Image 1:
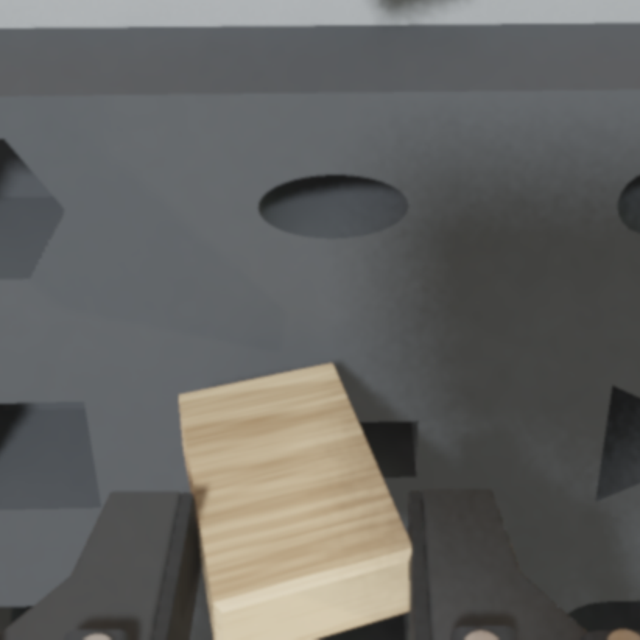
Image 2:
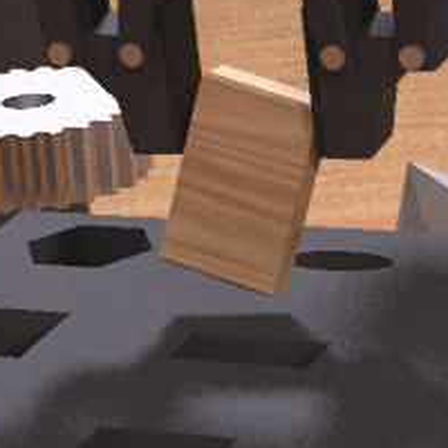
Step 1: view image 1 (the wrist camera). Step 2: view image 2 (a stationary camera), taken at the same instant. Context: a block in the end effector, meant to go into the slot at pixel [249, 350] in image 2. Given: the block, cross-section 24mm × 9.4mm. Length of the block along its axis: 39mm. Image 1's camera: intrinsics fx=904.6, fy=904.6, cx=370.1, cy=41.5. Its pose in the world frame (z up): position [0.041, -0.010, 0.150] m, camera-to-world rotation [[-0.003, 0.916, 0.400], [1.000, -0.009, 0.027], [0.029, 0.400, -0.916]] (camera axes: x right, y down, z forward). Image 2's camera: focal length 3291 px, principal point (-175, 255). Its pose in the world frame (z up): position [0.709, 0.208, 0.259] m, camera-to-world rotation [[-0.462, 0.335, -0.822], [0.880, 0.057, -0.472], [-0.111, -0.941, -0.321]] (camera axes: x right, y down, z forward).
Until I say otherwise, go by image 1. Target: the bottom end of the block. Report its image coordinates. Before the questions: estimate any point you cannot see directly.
(257, 401)

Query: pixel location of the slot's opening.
(337, 451)

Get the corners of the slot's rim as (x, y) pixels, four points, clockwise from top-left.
(254, 424), (418, 420), (416, 477), (258, 480)

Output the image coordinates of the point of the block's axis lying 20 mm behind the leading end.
(284, 494)

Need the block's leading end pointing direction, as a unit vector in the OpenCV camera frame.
[-0.30, -0.27, 0.92]

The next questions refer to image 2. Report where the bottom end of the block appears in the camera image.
(222, 274)

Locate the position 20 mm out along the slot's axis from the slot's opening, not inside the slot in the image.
(241, 250)

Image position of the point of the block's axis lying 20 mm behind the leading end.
(246, 178)

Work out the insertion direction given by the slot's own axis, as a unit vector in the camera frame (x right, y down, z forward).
[0.11, 0.94, 0.32]

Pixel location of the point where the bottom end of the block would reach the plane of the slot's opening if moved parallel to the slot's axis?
(225, 310)

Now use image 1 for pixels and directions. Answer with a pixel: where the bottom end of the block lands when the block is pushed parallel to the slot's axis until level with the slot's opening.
(261, 366)

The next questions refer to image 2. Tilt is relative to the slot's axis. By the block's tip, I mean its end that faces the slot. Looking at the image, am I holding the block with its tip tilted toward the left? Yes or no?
Yes

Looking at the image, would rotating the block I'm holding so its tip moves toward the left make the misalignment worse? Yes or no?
Yes

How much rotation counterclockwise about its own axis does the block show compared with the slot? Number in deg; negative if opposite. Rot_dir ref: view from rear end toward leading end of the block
0.0

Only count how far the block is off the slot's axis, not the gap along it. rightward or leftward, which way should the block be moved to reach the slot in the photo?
rightward

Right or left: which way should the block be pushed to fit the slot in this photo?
It should be pushed to the right.

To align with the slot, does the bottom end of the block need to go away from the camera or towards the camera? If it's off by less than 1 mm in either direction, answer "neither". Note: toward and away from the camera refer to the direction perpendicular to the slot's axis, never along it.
towards
